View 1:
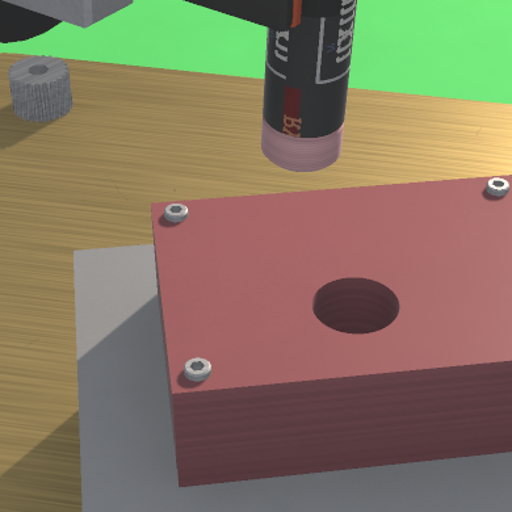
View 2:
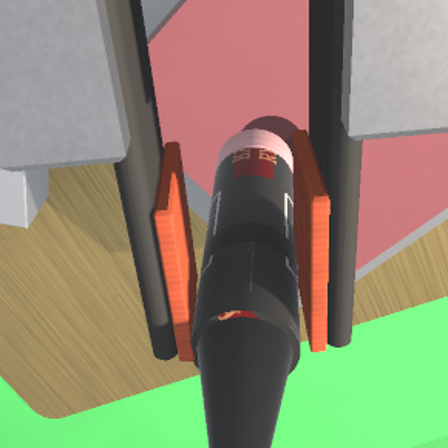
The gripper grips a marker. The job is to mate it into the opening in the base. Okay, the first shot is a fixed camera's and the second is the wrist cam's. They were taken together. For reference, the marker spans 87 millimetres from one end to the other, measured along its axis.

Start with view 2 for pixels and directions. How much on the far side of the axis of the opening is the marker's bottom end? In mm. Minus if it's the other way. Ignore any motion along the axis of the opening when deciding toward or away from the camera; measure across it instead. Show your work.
View 2: leading end at (255, 162), opening at (270, 149)
View 1: leading end at (300, 151), opening at (355, 305)
Let g be the gap along the axis, d the offset away from view 2's camera, and s the offset to the right in view 2
s ≈ -3.4 mm
In view 2 it looks 2.6 mm out along the axis: 0.39 g + 0.92 d + 0.02 s = 2.6
In view 1 it looks 29.7 mm out along the axis: 0.77 g - 0.35 d + 0.54 s = 29.7
Solving: g = 35.4 mm, d = -12.1 mm
Final answer: -12.1
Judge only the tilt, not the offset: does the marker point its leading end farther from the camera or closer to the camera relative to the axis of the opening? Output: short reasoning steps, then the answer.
Leading end at (255, 162)
50 mm back along its center line: (246, 326)
If it were straight, that would be at (246, 308)
The difference has a component of 18.3 px farther from the camera
At about 5.33 px/mm, that's 18.3 / 5.33 = 3.4 mm
Its rear end leans asin(3.4 / 50) = 4° that way, so its leading end points closer to the camera
Final answer: closer
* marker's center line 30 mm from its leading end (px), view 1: (311, 16)
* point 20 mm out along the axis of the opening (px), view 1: (359, 229)
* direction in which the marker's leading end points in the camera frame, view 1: [-0.07, 0.73, 0.68]
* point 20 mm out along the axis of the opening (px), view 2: (269, 183)
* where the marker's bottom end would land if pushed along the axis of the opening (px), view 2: (258, 103)
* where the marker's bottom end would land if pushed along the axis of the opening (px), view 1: (299, 290)
